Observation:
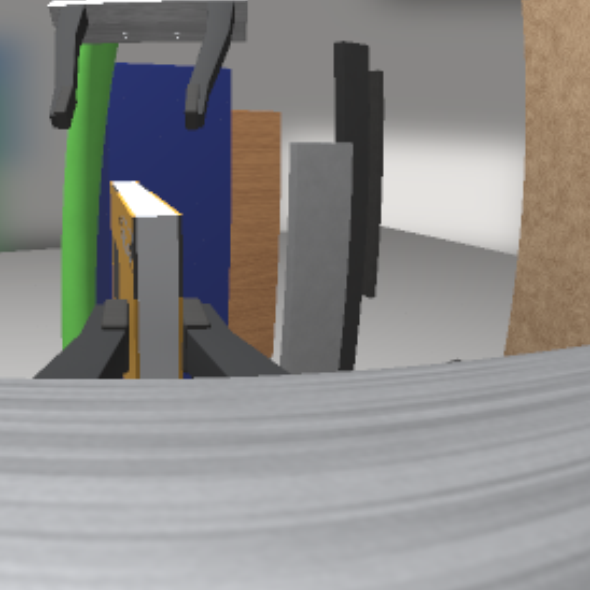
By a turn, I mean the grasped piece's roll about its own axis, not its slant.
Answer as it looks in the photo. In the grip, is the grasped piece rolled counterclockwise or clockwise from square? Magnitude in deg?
1° counterclockwise
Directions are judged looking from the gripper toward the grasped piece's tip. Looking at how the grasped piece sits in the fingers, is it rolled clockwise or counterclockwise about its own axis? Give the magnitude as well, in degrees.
1° counterclockwise
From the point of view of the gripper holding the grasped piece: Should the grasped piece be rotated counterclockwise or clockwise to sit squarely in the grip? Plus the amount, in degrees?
1° clockwise
